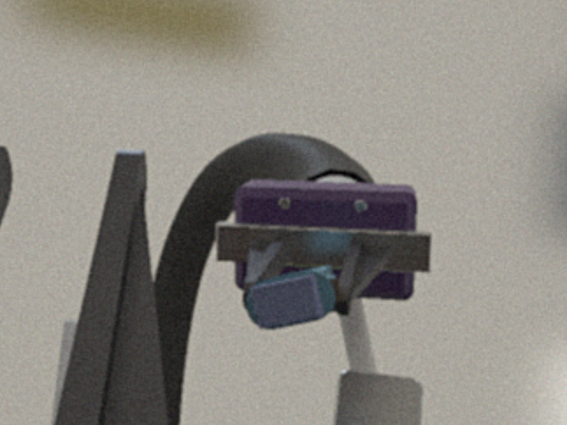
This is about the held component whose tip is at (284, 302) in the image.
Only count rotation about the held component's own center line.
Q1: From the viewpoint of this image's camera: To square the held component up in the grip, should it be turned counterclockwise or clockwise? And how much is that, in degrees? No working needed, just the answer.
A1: 15 degrees clockwise
